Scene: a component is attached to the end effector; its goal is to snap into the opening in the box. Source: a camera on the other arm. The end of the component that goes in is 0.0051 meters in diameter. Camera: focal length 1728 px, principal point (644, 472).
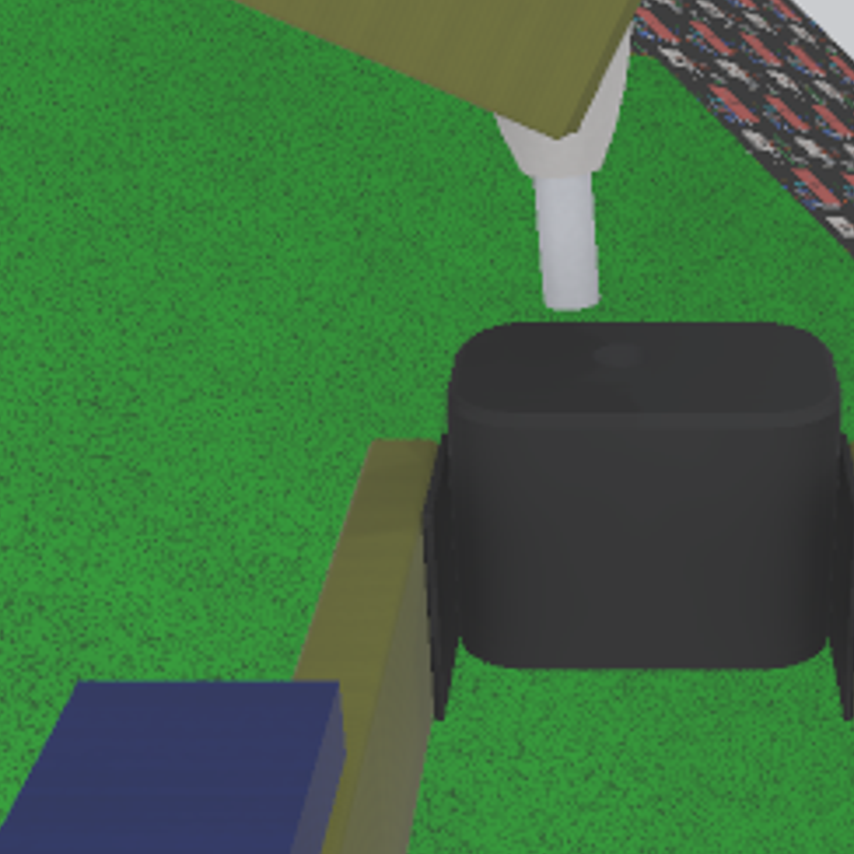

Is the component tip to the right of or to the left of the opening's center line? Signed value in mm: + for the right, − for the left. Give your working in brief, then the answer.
Tip at (572, 301), opening at (621, 355)
Gap along the axis ≈ 3.6 mm
Pushed straight in, it lands at (572, 338)
Its miss has a component of 48.8 px to the left
Scale that way ≈ 10.99 px/mm
Offset = 48.8 / 10.99 = 4.4 mm
Final answer: -4.4
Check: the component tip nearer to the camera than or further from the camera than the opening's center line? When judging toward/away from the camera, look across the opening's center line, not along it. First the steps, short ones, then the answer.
Tip at (572, 301), opening at (621, 355)
Gap along the axis ≈ 3.6 mm
Pushed straight in, it lands at (572, 338)
Its miss has a component of 17.8 px further from the camera
Scale that way ≈ 4.21 px/mm
Offset = 17.8 / 4.21 = 4.2 mm
Final answer: Further
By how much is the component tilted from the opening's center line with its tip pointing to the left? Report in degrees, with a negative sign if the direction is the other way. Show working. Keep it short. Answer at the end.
Tip at (572, 301)
10 mm back along its center line: (563, 194)
If it were straight, that would be at (569, 195)
The difference has a component of 6.2 px to the left
At about 11.29 px/mm, that's 6.2 / 11.29 = 0.5 mm
Its tail end leans asin(0.5 / 10) = 3° that way, so its tip points to the right
Final answer: -3
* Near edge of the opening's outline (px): (622, 366)
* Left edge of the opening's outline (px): (592, 355)
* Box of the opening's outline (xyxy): [592, 344, 650, 366]
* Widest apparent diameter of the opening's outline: 58 px
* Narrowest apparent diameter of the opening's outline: 23 px
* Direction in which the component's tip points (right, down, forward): [0.06, 0.91, 0.40]
